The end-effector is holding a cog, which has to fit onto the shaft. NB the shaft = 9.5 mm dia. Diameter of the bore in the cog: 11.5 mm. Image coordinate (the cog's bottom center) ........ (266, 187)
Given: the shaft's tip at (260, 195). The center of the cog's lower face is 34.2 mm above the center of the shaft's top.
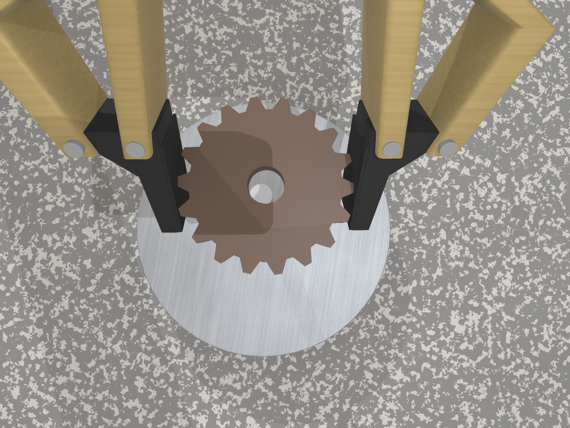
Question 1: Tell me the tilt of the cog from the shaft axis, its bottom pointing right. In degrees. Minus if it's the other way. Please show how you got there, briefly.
Bottom at (266, 187)
10 mm back along its center line: (265, 183)
If it were straight, that would be at (265, 183)
The difference has a component of 0.0 px right
At about 3.37 px/mm, that's 0.0 / 3.37 = 0.0 mm
Its top leans asin(0.0 / 10) = 0° that way
=> 0
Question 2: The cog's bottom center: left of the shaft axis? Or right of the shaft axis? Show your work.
Bottom at (266, 187), shaft at (260, 195)
Gap along the axis ≈ 34.2 mm
Pushed straight on, it lands at (268, 197)
Its miss has a component of 7.5 px right
Scale that way ≈ 2.41 px/mm
Offset = 7.5 / 2.41 = 3.1 mm
=> right
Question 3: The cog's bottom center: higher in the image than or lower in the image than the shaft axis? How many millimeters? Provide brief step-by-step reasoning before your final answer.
Bottom at (266, 187), shaft at (260, 195)
Gap along the axis ≈ 34.2 mm
Pushed straight on, it lands at (268, 197)
Its miss has a component of 2.4 px down in the image
Scale that way ≈ 2.4 px/mm
Offset = 2.4 / 2.4 = 1.0 mm
=> lower, 1.0 mm
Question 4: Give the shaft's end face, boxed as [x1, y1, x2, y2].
[249, 184, 272, 206]
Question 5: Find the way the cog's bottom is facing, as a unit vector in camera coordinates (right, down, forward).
[-0.03, 0.05, 1.00]
